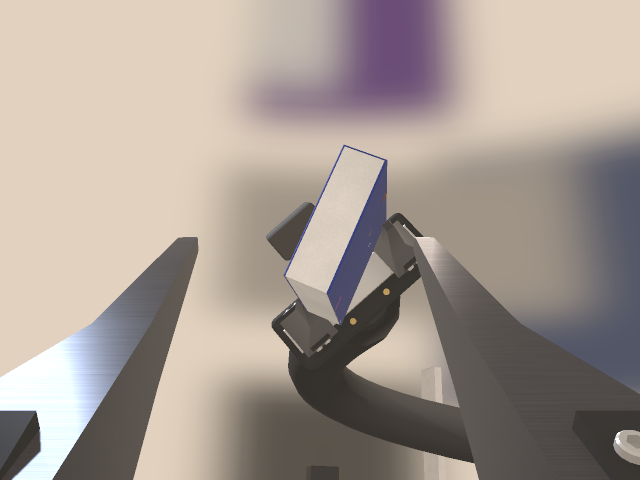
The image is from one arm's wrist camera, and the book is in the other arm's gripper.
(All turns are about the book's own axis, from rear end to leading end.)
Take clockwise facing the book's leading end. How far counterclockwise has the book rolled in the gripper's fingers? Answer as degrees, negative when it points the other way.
25.9

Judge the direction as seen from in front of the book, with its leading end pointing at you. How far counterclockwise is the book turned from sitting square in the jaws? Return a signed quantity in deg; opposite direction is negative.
25.9

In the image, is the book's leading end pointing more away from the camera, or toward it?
toward

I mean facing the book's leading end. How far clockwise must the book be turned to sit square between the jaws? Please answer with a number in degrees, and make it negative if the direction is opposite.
25.9
